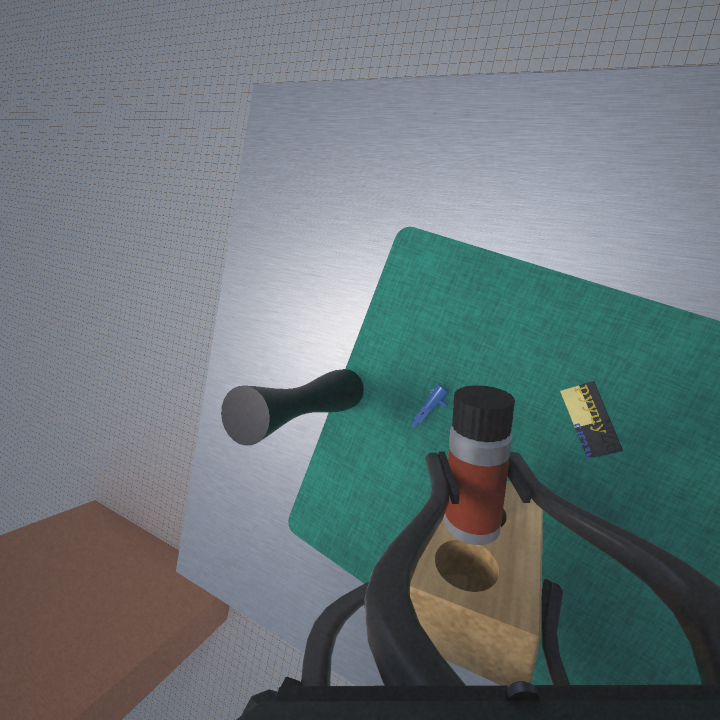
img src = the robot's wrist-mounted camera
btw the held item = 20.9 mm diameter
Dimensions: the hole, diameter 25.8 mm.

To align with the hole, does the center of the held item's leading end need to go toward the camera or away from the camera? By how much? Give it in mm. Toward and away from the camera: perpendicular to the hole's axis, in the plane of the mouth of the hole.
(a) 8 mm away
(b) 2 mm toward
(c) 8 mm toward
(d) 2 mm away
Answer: d

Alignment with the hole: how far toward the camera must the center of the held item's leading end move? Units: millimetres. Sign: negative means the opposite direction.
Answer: -2

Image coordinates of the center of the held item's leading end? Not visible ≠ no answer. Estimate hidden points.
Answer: [471, 527]

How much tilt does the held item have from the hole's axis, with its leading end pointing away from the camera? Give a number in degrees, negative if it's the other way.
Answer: 0

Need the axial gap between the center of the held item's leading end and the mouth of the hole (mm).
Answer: 21 mm

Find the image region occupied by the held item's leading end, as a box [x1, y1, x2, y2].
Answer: [449, 512, 494, 545]

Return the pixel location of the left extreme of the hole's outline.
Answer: [435, 555]

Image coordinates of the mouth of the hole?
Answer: [466, 563]

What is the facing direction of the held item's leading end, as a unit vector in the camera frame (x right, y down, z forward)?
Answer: [0.02, 0.95, 0.32]

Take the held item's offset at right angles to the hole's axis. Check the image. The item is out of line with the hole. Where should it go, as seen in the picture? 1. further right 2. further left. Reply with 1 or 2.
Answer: 2

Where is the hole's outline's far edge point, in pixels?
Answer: [468, 540]

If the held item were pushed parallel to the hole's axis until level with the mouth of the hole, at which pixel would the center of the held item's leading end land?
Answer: [467, 568]

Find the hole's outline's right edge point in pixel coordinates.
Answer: [499, 572]
